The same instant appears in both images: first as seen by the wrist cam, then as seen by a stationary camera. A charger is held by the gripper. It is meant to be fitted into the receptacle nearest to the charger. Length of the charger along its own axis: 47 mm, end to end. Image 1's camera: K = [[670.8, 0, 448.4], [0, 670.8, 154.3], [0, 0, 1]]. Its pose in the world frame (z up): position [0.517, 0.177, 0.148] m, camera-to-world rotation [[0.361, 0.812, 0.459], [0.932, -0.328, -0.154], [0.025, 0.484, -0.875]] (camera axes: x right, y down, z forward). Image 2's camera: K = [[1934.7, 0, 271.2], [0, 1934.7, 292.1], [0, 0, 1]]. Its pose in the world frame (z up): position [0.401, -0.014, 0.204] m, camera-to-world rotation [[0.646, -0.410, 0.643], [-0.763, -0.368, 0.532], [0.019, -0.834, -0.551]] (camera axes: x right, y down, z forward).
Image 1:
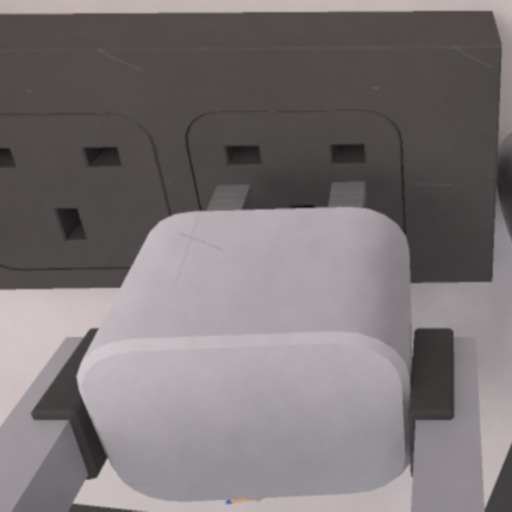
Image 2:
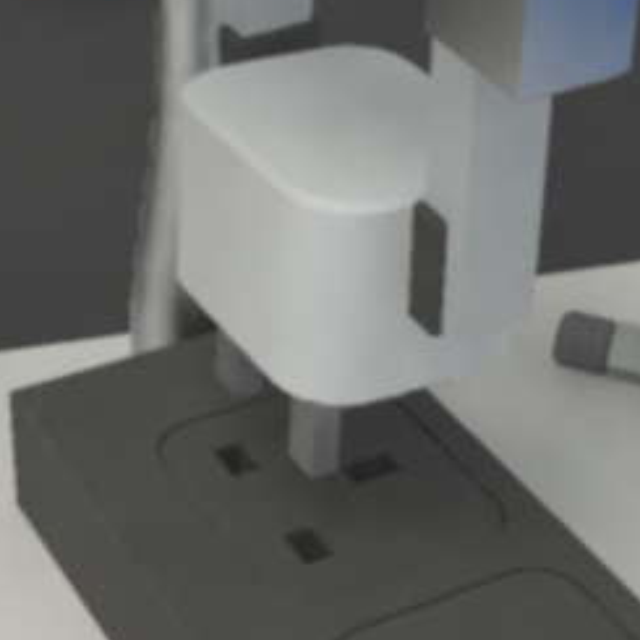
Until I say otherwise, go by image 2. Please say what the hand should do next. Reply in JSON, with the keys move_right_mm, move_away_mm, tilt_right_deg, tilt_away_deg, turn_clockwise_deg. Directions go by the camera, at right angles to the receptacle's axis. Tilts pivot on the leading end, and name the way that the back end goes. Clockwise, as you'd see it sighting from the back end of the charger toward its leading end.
{"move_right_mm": 0.0, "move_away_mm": -1.7, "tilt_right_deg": -1, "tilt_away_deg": -3, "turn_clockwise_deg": 0}
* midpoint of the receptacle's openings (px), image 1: (300, 193)
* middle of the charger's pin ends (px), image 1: (298, 229)
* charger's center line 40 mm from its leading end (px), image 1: (262, 390)
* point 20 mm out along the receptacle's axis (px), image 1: (283, 249)
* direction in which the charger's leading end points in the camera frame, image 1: [-0.05, -0.52, 0.85]
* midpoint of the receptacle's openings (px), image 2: (328, 480)
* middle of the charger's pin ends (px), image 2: (331, 408)
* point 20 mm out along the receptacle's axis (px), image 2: (333, 370)
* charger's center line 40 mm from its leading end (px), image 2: (349, 163)
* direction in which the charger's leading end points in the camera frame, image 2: [-0.04, 0.86, 0.51]
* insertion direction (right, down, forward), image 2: [-0.02, 0.83, 0.55]
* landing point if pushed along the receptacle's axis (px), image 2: (328, 473)
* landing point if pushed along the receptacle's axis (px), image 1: (307, 197)
